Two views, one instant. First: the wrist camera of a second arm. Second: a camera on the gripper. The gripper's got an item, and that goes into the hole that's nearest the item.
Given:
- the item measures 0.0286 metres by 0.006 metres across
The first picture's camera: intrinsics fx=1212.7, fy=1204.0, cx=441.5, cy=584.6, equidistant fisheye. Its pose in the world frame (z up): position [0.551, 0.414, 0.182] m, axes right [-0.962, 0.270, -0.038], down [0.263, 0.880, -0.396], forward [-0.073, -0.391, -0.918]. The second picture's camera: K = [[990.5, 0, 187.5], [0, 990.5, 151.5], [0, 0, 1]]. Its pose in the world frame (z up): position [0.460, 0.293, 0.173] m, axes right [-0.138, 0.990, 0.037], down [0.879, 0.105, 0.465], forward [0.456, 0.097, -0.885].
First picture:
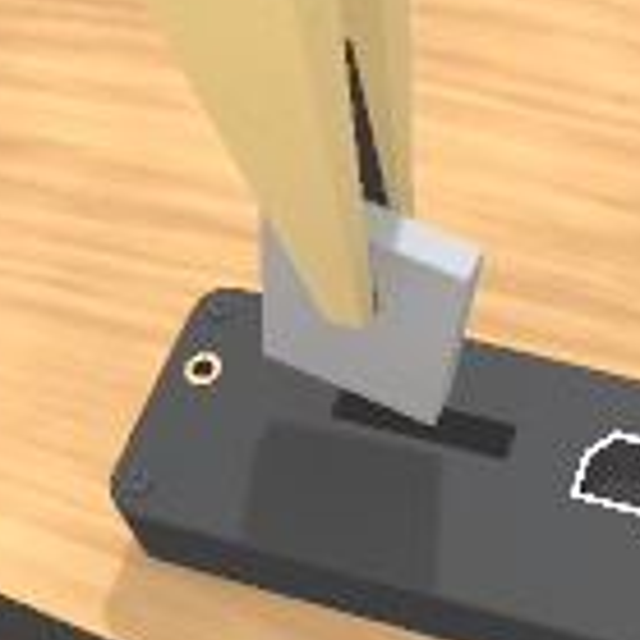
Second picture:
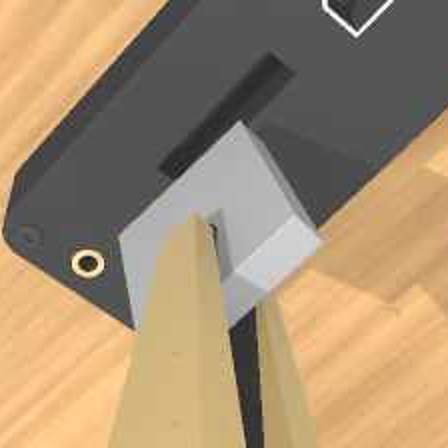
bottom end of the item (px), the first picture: (355, 375)
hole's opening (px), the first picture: (422, 420)
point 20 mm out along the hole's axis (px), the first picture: (415, 349)
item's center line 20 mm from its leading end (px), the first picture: (363, 303)
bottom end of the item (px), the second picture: (190, 189)
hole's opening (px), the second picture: (225, 122)
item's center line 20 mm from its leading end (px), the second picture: (209, 240)
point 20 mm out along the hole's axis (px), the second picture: (234, 178)
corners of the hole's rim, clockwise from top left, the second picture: (268, 50), (296, 74), (184, 188), (156, 168)
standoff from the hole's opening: 9.5 mm
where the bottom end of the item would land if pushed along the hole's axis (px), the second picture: (188, 162)
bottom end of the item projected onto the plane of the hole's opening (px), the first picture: (361, 407)

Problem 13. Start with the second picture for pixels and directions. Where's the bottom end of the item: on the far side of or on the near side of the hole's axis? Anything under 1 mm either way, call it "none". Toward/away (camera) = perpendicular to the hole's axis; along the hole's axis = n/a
far side

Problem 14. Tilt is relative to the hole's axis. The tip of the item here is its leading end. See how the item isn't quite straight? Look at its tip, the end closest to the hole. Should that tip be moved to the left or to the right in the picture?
Right

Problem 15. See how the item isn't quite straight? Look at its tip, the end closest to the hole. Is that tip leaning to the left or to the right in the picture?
Left

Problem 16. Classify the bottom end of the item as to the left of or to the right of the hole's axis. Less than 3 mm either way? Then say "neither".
left

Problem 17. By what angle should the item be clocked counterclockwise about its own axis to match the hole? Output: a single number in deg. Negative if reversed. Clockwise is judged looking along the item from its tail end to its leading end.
6

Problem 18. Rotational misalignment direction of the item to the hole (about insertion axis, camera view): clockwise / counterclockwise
clockwise

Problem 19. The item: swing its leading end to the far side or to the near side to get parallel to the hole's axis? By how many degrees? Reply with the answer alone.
6° to the near side

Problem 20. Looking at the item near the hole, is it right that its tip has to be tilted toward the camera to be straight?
Yes

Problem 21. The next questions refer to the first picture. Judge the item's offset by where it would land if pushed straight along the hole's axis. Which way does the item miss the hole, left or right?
left
